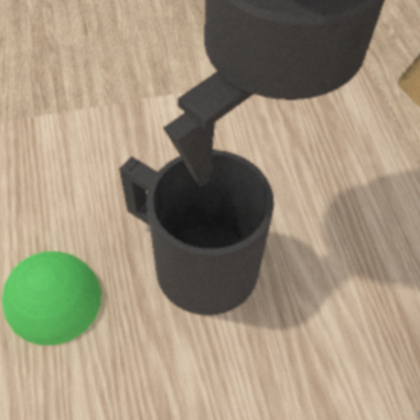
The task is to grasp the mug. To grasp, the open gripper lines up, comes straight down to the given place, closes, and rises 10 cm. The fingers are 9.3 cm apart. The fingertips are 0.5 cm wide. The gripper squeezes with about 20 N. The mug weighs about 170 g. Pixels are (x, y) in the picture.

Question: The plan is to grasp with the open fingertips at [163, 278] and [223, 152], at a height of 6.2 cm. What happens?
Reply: It's held firmly, and lifts cleanly.
